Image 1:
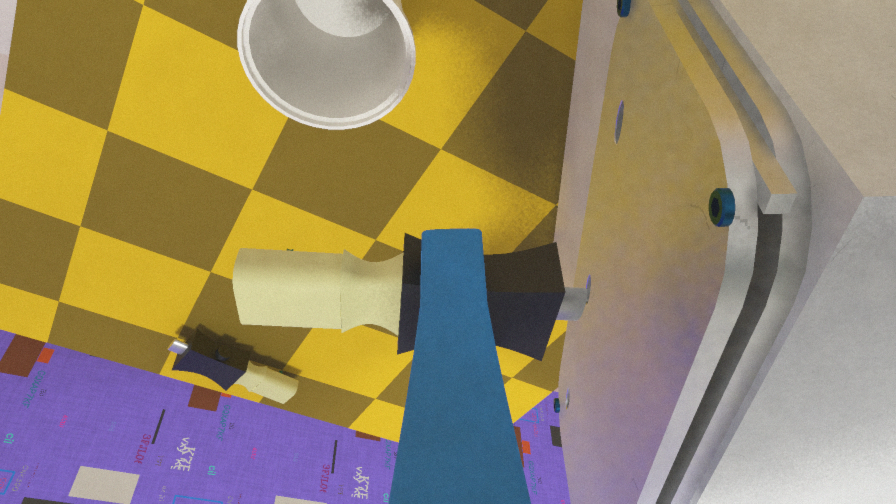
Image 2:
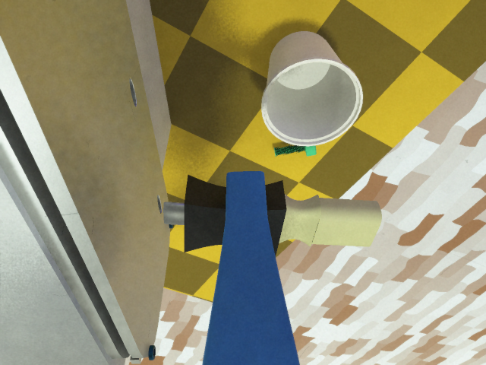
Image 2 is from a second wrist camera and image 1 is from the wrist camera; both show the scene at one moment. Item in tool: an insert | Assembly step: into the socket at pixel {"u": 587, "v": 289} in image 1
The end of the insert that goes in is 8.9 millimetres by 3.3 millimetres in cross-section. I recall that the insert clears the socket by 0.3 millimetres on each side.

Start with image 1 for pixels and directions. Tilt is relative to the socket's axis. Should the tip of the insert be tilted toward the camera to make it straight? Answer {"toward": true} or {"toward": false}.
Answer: {"toward": true}

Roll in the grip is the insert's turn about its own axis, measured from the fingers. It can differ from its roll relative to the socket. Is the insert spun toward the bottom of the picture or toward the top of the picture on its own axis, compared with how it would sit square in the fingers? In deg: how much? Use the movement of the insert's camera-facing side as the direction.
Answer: 2 deg down

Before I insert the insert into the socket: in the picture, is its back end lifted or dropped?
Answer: Lifted

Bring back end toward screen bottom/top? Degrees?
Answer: Toward screen bottom, 5°

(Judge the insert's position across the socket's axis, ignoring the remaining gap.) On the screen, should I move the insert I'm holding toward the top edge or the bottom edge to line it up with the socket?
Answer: top

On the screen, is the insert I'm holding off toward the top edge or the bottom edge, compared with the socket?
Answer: bottom

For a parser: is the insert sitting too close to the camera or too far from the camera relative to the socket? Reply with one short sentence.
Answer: It is too close to the camera.

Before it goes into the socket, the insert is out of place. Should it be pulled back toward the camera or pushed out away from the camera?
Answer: Pushed out
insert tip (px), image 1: (581, 304)
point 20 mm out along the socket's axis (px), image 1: (505, 292)
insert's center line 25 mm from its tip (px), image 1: (450, 297)
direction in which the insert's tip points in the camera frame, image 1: [1.00, 0.06, 0.08]
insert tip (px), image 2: (164, 213)
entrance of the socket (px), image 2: (133, 92)
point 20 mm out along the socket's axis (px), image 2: (200, 90)
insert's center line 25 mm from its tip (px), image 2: (248, 217)
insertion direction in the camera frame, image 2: [-1.00, 0.03, 0.01]
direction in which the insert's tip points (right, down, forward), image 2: [-1.00, -0.06, -0.08]
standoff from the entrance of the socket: 8.6 mm
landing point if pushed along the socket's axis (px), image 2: (135, 213)
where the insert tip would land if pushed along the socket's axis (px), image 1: (627, 303)

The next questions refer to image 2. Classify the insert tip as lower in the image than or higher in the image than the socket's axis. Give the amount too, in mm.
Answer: 35.8 mm lower

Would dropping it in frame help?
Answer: No
